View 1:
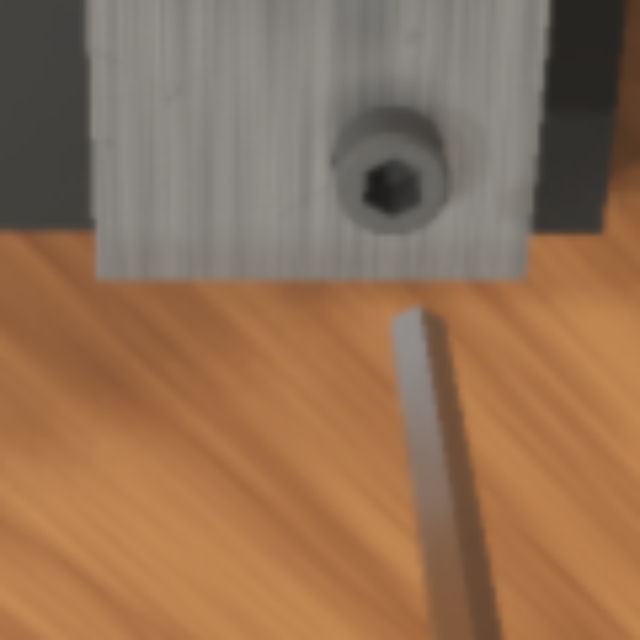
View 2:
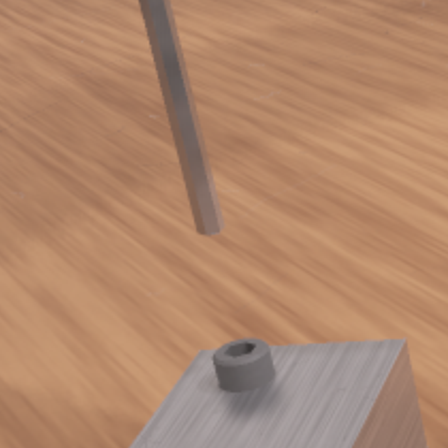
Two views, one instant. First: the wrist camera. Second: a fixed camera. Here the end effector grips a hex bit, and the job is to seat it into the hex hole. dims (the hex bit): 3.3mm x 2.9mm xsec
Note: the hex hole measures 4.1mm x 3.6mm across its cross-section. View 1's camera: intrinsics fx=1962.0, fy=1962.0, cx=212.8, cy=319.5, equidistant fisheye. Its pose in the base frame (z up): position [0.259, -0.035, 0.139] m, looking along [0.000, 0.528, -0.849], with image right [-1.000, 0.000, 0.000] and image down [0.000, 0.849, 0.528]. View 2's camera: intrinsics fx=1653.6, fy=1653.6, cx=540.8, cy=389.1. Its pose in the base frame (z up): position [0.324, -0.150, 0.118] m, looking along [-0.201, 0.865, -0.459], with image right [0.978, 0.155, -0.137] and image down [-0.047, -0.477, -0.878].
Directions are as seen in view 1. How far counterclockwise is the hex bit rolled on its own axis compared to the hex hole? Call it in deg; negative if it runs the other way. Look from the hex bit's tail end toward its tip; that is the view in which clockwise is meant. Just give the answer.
0

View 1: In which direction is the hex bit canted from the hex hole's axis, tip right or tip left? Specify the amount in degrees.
0 degrees

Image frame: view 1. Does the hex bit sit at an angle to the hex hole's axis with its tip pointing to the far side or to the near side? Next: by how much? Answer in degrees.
0 degrees
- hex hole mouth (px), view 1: (393,187)
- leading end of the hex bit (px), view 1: (417,329)
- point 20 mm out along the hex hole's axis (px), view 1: (424,373)
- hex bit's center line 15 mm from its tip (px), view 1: (444,501)
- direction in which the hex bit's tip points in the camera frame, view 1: [0.00, -0.53, 0.85]
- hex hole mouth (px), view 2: (240,349)
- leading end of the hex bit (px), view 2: (211,231)
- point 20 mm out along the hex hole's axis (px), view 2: (201,195)
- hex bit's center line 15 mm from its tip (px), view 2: (181,108)
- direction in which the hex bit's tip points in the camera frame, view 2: [0.14, 0.88, 0.46]
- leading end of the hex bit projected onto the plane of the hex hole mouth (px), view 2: (240,348)
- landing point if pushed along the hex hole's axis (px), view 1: (393,191)
